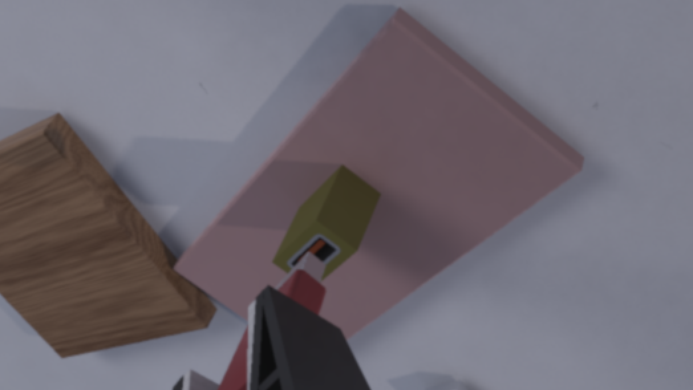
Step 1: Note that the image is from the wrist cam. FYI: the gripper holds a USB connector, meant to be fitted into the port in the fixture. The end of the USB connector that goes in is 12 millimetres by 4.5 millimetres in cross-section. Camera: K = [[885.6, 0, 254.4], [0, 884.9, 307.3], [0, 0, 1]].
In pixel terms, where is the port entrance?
[313, 256]
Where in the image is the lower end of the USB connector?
[298, 277]
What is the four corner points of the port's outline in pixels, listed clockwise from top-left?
[290, 263], [319, 236], [337, 249], [307, 275]
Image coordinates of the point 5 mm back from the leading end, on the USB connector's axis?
[294, 288]
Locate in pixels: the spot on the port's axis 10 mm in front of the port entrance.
[299, 287]
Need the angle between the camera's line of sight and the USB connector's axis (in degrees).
27
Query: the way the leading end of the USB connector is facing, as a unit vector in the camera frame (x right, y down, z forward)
[0.21, -0.46, 0.86]
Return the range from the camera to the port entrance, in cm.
19.8 cm
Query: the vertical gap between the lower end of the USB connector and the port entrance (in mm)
17.4
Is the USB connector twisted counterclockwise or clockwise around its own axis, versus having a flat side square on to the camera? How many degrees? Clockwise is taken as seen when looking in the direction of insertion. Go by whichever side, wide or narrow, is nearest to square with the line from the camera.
20° clockwise
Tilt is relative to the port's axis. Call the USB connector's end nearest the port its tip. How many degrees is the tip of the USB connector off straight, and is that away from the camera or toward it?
21°, away from the camera
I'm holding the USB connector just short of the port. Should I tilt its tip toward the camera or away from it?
Toward the camera.
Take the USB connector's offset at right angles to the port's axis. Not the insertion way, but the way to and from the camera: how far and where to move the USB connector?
11.1 mm farther from the camera
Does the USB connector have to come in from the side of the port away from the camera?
No
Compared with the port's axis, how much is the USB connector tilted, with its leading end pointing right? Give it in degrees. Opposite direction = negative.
-1
